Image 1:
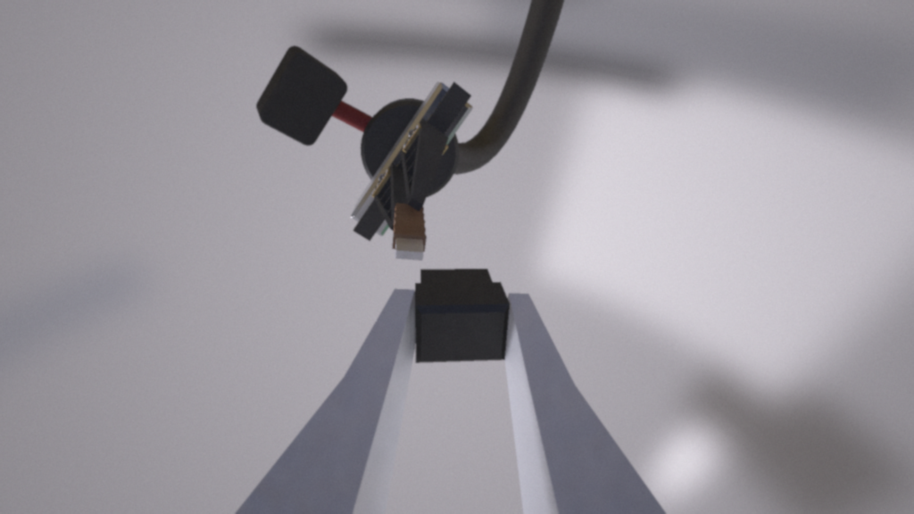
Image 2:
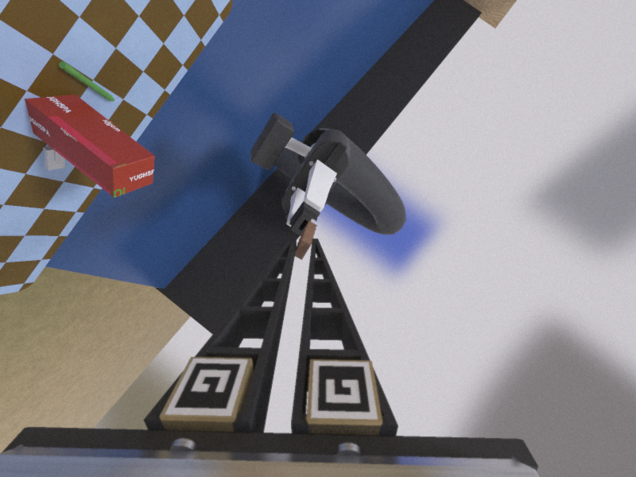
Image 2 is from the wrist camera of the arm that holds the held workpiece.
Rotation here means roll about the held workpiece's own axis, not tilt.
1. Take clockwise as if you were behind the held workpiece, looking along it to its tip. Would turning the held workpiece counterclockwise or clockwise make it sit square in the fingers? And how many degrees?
28.6 degrees counterclockwise
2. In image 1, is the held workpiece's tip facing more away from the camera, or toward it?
Toward
